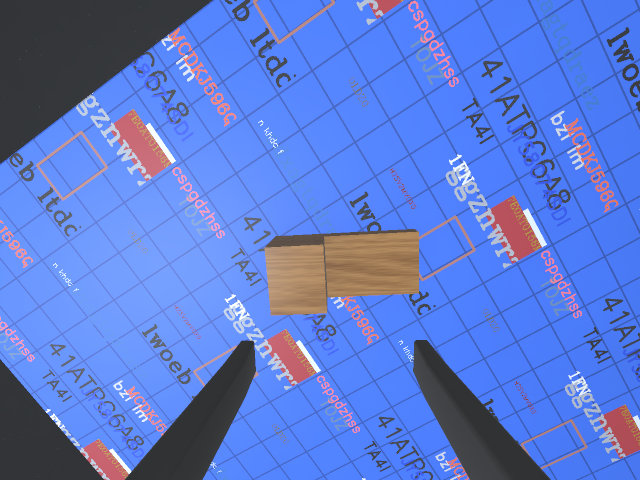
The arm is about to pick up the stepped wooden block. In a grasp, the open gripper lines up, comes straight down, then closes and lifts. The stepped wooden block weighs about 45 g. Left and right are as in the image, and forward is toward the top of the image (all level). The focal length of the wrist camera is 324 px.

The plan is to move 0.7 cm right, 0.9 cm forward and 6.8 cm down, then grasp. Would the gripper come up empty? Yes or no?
Yes

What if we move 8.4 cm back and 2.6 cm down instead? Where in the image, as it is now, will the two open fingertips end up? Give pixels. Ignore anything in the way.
(272, 469) and (394, 471)

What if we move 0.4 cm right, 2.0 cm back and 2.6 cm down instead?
(275, 365) and (406, 365)

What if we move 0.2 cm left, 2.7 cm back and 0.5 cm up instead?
(249, 420) and (407, 422)

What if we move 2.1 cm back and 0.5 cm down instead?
(259, 393) and (408, 394)

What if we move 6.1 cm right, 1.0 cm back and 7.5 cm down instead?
(374, 310) and (479, 309)

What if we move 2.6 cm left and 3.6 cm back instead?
(201, 427) and (351, 428)
